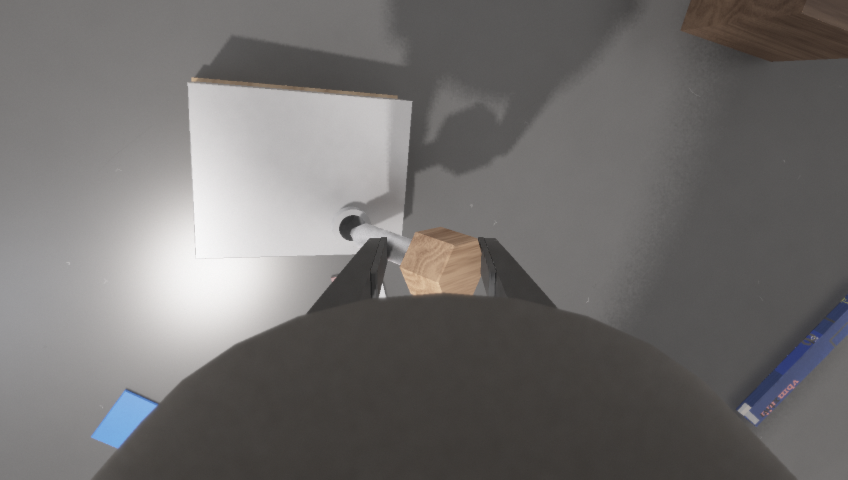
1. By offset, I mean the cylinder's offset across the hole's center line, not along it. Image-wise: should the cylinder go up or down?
Up

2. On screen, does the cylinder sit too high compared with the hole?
No

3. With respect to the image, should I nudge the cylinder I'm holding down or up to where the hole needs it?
up

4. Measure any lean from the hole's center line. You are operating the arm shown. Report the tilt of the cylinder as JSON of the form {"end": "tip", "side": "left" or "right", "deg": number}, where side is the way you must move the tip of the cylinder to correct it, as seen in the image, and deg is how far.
{"end": "tip", "side": "right", "deg": 28}

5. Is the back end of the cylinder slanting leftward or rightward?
It slants rightward.

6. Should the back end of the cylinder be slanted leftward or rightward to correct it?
It should be slanted leftward.
